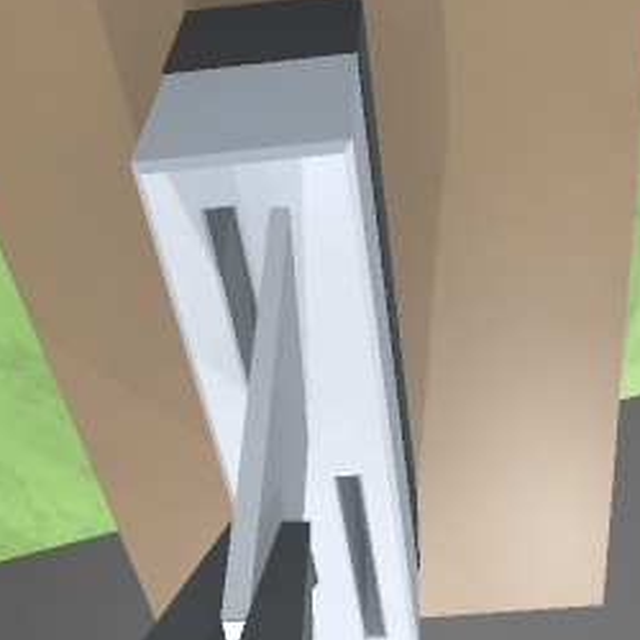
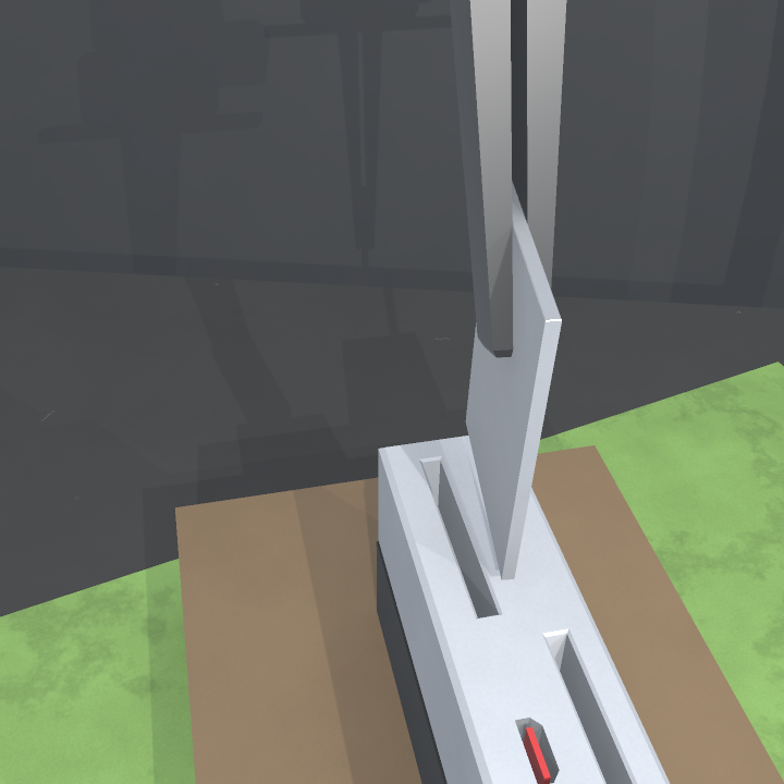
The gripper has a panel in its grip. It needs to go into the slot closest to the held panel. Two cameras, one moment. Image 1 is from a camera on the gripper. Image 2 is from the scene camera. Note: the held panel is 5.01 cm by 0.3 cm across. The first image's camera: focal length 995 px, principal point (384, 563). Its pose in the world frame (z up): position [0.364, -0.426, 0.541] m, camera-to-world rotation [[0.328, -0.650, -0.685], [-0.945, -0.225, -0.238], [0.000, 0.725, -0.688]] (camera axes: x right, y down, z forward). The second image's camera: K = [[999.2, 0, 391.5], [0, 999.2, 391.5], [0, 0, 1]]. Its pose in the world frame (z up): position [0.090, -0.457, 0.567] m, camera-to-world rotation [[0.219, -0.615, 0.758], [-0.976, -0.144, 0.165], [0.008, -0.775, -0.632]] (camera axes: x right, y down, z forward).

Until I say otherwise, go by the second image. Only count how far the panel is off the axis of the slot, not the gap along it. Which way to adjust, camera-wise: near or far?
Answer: Near.
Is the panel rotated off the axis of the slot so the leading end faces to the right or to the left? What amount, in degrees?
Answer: 1.4 deg left
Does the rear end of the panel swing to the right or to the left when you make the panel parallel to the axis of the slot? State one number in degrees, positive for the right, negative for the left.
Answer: -1.4
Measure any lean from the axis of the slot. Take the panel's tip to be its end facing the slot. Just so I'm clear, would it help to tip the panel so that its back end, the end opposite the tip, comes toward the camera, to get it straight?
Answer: No
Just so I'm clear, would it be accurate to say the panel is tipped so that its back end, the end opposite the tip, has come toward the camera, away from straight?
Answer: Yes
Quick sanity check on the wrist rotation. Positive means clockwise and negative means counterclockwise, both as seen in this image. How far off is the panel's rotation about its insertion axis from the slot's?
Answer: 6.1°
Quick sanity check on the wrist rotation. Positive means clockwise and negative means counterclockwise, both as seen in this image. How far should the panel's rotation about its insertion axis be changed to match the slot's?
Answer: -6.1°
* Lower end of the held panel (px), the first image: (291, 334)
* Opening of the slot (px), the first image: (250, 343)
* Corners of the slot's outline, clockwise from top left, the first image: (203, 211), (233, 208), (288, 451), (264, 453)
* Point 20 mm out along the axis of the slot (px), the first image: (239, 411)
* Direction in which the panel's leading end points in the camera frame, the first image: [0.00, -0.79, 0.61]
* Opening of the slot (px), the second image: (457, 530)
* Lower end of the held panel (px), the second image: (488, 495)
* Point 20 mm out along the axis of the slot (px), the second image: (461, 471)
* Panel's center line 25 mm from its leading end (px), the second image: (497, 425)
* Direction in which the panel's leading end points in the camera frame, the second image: [-0.02, 0.71, 0.70]
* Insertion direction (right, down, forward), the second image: [-0.01, 0.78, 0.63]
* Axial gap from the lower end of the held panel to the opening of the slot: 5.7 mm
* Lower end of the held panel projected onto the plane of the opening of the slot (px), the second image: (486, 511)
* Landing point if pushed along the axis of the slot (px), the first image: (293, 316)
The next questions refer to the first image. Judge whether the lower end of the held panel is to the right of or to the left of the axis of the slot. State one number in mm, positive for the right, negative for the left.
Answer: 7.0
